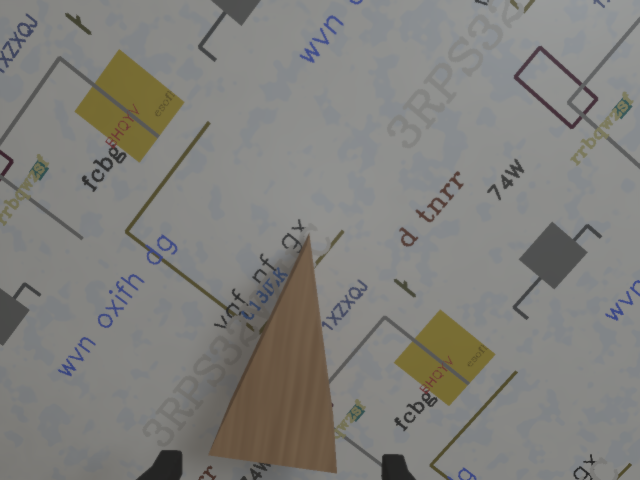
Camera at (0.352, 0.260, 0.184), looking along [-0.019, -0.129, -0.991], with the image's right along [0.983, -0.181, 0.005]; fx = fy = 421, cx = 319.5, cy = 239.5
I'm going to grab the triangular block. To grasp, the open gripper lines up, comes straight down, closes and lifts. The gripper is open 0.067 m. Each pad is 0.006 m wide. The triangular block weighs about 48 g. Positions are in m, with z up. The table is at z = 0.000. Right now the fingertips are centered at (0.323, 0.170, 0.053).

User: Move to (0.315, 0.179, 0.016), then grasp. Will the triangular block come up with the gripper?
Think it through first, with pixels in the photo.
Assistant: Open fingertips: (186, 389) and (345, 392)
Their height above the table: 0.016 m
Way in: clear.
The fingers overlap it by 0.024 m from their tips.
Width at the pads: 0.041 m
Once gripped, the pads press on it about 15° from head-on.
Weight: about 48 g
Center of mass: (287, 370), 0.012 m horizontally from the middle of where it's gripped
The pads can hold that.
Answer: Yes

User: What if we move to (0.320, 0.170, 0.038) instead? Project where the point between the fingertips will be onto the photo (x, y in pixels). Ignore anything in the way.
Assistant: (276, 440)

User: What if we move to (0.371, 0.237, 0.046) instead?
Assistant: (388, 244)

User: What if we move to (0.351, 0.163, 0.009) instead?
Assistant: (356, 403)

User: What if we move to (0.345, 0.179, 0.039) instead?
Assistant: (339, 407)

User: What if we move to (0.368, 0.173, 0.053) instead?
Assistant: (412, 433)

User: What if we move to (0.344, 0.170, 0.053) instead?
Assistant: (344, 453)
